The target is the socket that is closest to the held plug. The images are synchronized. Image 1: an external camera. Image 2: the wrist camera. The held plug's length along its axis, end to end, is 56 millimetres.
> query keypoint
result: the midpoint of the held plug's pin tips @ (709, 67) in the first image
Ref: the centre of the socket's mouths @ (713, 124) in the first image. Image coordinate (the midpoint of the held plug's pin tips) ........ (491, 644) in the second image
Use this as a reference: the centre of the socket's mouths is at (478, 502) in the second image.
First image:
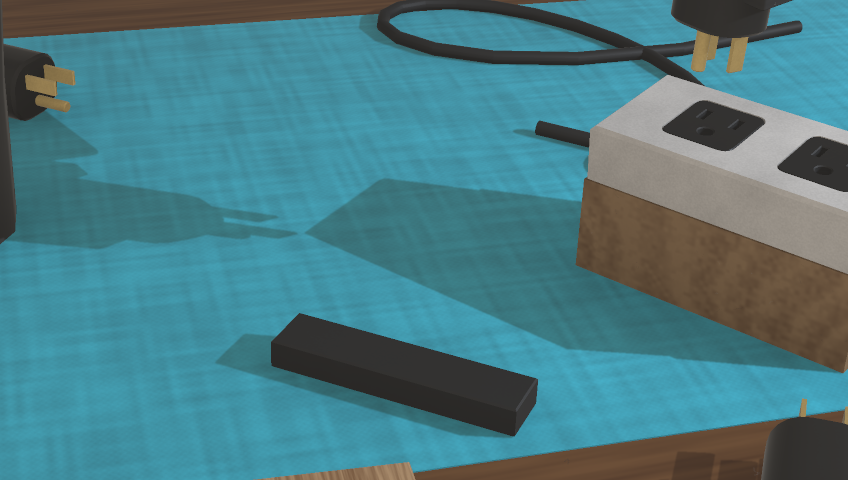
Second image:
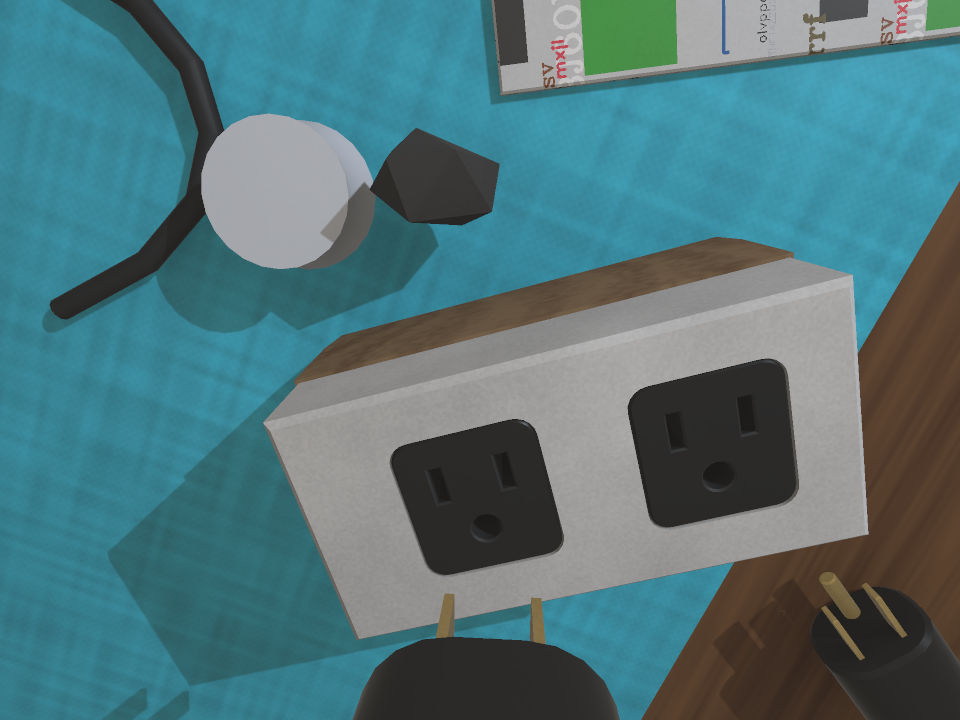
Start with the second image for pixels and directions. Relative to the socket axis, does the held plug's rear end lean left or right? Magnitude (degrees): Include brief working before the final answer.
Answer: Tip at (491, 644)
10 mm back along its center line: (489, 695)
If it were straight, that would be at (492, 705)
The difference has a component of 3.0 px left
At about 7.56 px/mm, that's 3.0 / 7.56 = 0.4 mm
Its rear end leans asin(0.4 / 10) = 2° that way, so its tip points right
So: 2° left
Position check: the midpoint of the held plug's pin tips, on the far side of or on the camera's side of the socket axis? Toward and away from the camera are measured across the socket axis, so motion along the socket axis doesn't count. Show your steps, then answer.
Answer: The second image: tip at (491, 644), socket at (478, 502)
The first image: tip at (709, 67), socket at (713, 124)
Let g be the gap along the axis, d the offset away from the second image's camera, and s the offset to the right in the second image
s ≈ 2.4 mm
In the second image it looks 20.5 mm out along the axis: 0.54 g + 0.84 d - 0.02 s = 20.5
In the first image it looks 19.0 mm out along the axis: 0.88 g - 0.35 d - 0.31 s = 19.0
Solving: g = 25.6 mm, d = 8.0 mm
So: far side
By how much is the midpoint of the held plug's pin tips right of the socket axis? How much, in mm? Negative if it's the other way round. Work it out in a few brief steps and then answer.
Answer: Tip at (491, 644), socket at (478, 502)
Gap along the axis ≈ 25.6 mm
Pushed straight in, it lands at (491, 538)
Its miss has a component of 12.7 px right
Scale that way ≈ 5.23 px/mm
Offset = 12.7 / 5.23 = 2.4 mm
So: 2.4
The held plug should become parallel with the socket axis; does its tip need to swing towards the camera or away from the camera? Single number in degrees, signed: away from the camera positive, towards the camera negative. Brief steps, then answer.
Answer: If it were straight, the held plug would be seen about 46° from end-on
It's seen about 37° from end-on
Its rear end leans 46 - 37 = 9° towards the camera, so its tip points away from the camera
So: -9
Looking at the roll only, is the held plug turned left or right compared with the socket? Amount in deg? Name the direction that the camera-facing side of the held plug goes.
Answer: 16° right
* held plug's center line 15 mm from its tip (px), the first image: (717, 25)
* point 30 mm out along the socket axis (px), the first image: (722, 47)
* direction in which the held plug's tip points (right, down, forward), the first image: [-0.09, 0.89, 0.44]
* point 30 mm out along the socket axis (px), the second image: (474, 624)
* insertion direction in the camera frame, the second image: [0.02, -0.32, 0.95]
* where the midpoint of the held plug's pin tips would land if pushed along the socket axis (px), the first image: (702, 134)
